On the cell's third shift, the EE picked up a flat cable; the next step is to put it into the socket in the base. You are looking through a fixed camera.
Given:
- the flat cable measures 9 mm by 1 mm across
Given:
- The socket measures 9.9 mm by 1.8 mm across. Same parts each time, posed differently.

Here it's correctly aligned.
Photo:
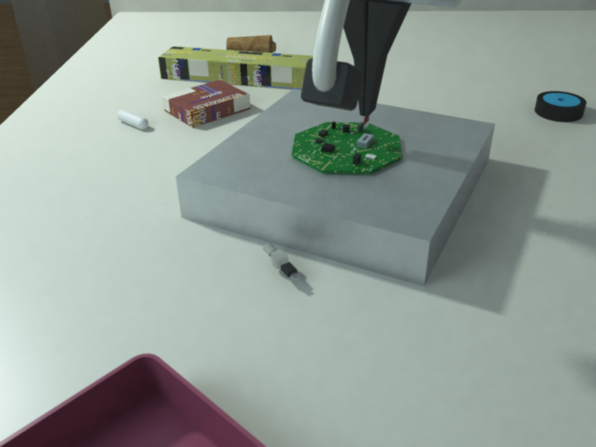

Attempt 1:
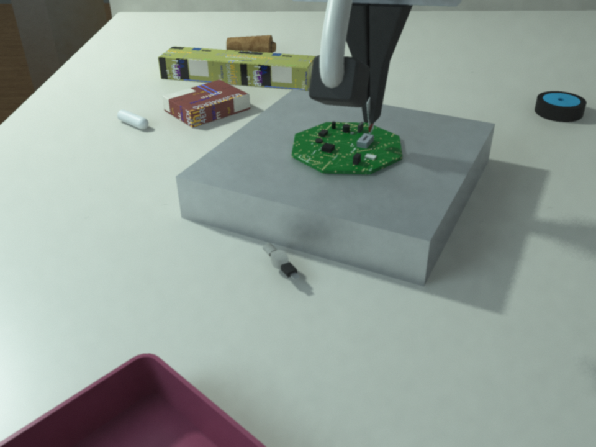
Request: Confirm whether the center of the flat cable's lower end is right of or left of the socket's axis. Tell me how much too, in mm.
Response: Right, 4.6 mm
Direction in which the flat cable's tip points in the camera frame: [0.16, 0.58, 0.80]

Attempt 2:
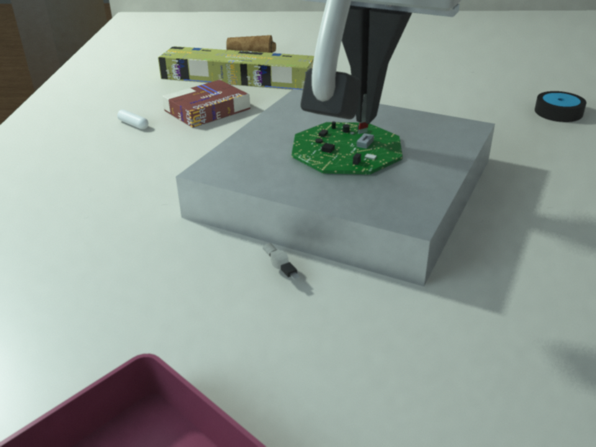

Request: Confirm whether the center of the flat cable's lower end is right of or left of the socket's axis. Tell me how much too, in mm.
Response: Left, 2.5 mm
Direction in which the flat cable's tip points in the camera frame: [-0.07, 0.81, 0.59]

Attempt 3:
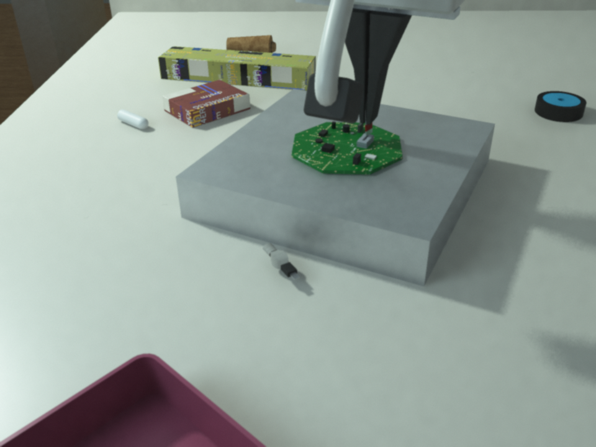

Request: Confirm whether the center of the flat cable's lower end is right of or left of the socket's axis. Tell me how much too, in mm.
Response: Right, 2.7 mm
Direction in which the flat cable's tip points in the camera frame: [0.08, 0.85, 0.52]

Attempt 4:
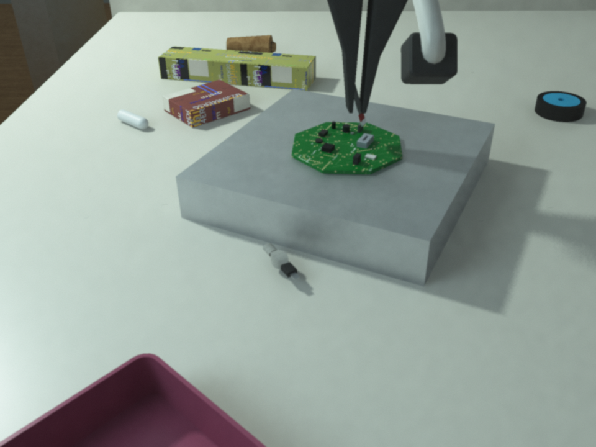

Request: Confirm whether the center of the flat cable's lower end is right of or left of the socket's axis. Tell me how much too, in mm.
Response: Left, 1.9 mm
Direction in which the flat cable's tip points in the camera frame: [0.30, 0.87, 0.40]

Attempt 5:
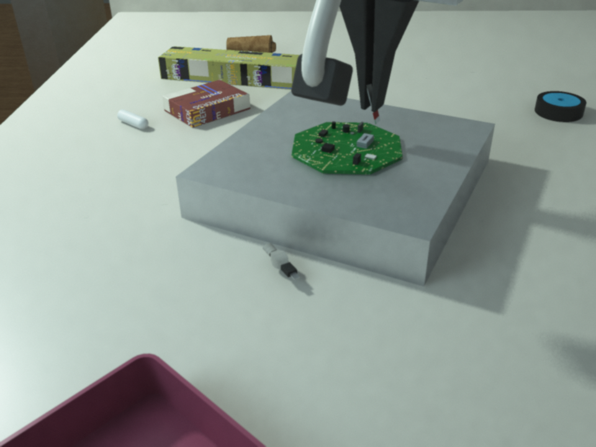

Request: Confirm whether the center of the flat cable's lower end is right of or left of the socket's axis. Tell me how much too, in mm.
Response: Right, 9.4 mm
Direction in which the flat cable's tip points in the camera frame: [0.28, 0.87, 0.41]

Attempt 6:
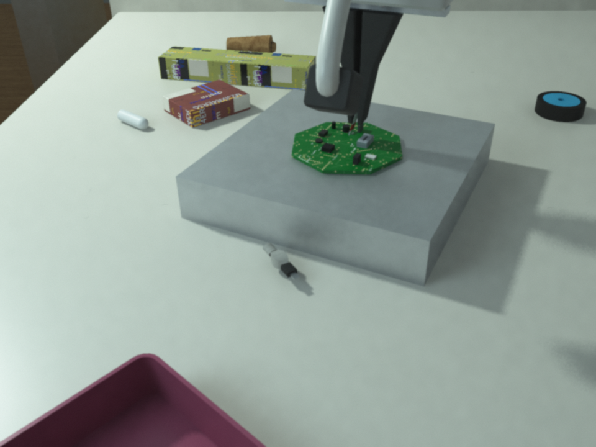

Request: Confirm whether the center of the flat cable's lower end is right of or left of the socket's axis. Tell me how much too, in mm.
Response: Left, 12.5 mm
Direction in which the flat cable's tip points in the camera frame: [-0.25, 0.82, 0.51]
